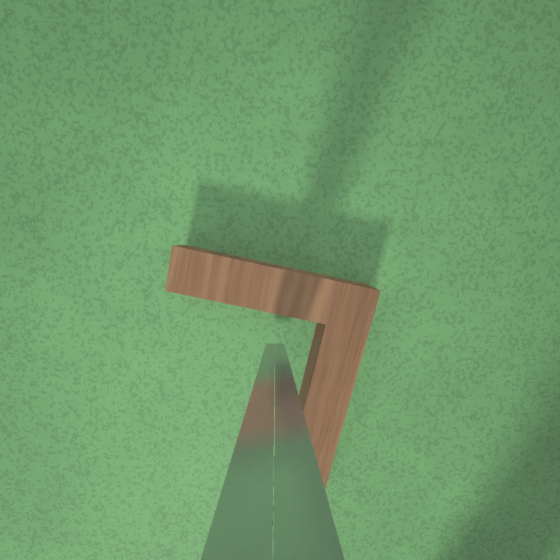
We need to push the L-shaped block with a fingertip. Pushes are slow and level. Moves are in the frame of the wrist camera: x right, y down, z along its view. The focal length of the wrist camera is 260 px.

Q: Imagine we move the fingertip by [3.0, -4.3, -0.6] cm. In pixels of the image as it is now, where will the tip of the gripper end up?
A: [331, 269]

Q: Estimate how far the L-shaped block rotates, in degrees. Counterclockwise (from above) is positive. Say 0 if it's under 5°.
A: -7
